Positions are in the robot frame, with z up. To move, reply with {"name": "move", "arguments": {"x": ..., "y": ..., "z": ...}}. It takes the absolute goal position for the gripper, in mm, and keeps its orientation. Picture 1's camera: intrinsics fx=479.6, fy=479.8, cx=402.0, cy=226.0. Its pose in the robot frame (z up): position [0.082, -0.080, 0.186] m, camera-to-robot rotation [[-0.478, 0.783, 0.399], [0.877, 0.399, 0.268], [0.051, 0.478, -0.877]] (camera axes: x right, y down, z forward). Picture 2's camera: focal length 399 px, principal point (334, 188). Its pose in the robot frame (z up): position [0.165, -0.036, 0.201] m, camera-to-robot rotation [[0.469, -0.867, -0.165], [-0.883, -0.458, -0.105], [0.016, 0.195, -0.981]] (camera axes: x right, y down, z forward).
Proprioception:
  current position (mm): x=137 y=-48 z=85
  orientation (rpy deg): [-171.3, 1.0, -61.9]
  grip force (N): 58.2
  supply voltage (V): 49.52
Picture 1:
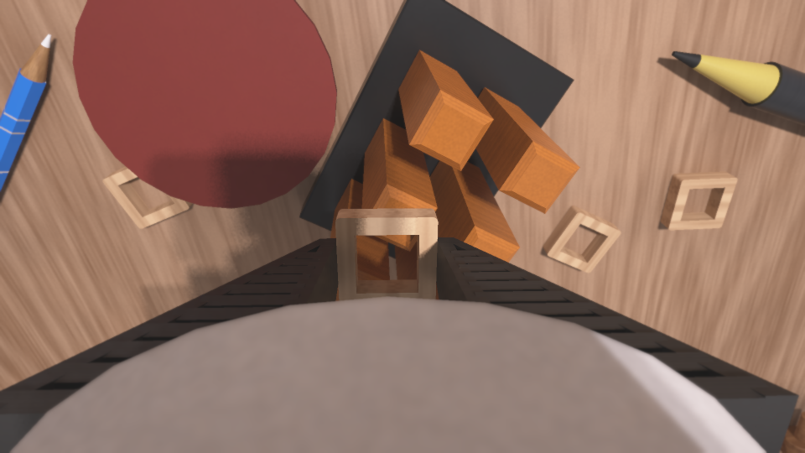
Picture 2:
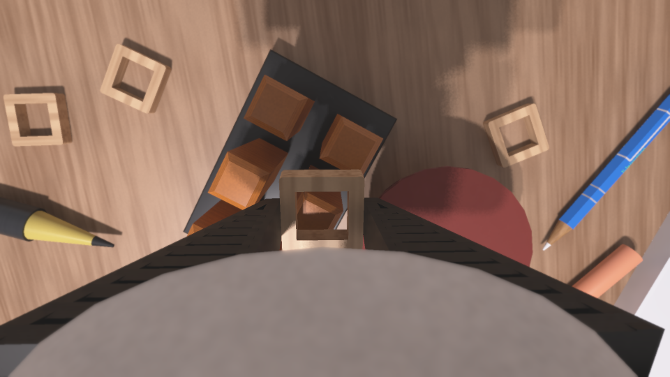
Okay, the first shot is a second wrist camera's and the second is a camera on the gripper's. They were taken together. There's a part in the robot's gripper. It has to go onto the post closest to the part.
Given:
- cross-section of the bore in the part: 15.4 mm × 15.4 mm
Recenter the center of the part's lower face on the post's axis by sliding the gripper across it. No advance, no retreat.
{"name": "move", "arguments": {"x": 130, "y": -48, "z": 85}}
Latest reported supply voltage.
49.52 V
